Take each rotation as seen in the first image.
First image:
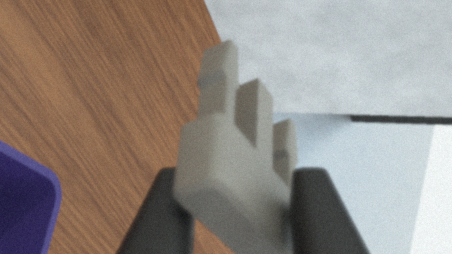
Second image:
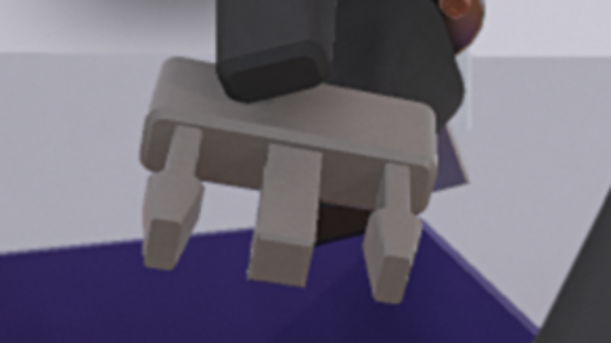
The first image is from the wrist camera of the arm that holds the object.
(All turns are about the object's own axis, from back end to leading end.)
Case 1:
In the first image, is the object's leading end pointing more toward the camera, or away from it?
away
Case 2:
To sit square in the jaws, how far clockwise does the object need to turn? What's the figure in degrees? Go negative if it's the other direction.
30
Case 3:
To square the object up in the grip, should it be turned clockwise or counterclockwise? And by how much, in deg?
30° clockwise
